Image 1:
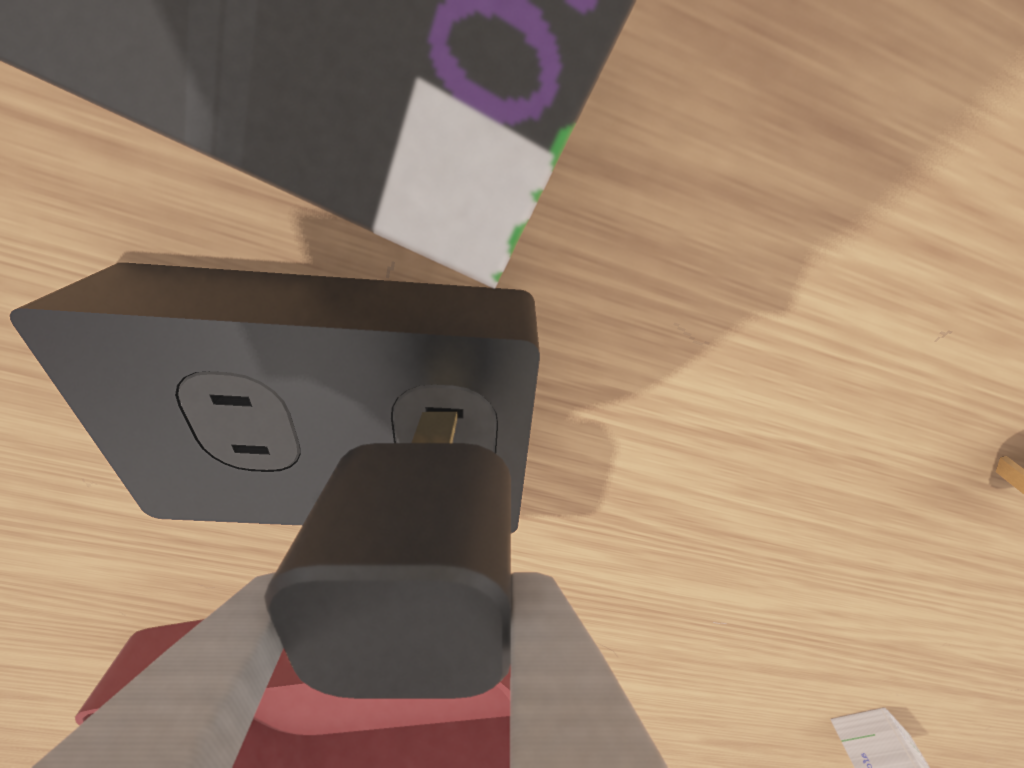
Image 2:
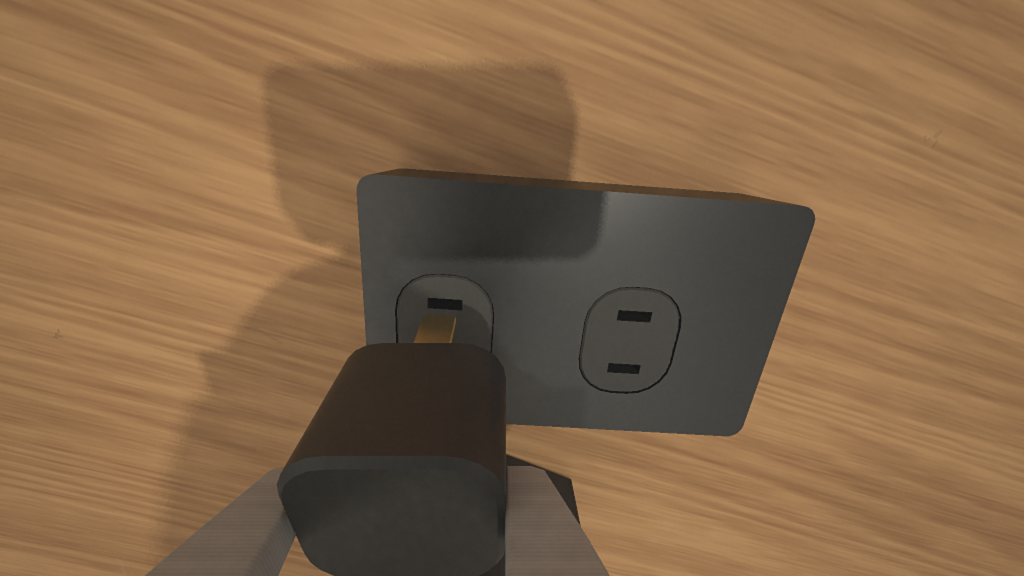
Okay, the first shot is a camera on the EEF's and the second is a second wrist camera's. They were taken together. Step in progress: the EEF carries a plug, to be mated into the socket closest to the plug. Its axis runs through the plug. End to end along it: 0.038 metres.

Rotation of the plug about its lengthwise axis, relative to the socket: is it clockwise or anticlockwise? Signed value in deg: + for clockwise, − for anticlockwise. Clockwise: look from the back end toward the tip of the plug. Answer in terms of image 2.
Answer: -4

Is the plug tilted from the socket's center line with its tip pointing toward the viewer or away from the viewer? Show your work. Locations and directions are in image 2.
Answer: If it were straight, the plug would be seen about 29° from end-on
It's seen about 37° from end-on
Its back end leans 37 - 29 = 8° away from the viewer, so its tip points toward the viewer
Answer: Toward

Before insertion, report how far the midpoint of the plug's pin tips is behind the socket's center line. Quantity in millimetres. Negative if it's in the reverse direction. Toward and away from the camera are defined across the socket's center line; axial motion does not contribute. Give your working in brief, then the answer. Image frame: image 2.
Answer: Image 2: tip at x=442, y=343, socket at x=444, y=331
Image 1: tip at x=442, y=442, socket at x=445, y=437
Let g be the gap along the axis, d the offset away from image 2's camera, and s the offset to the right in image 2
s ≈ 0.4 mm
In image 2 it looks 2.4 mm out along the axis: 0.47 g + 0.88 d = 2.4
In image 1 it looks 1.0 mm out along the axis: 0.69 g - 0.72 d - 0.07 s = 1.0
Solving: g = 2.8 mm, d = 1.2 mm
Answer: +1.2

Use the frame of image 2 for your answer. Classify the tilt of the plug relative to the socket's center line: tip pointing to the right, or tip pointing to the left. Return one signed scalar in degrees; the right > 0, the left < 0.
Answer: -2
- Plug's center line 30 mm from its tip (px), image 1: x=408, y=580
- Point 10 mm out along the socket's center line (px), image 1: x=437, y=475
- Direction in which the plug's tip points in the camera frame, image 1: [0.00, -0.47, 0.88]
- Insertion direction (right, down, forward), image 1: [0.00, -0.58, 0.81]
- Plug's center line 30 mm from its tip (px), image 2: x=411, y=470
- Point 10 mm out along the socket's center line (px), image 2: x=436, y=355
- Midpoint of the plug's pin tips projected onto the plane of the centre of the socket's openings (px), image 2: x=444, y=337
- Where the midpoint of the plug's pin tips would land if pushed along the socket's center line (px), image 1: x=444, y=432
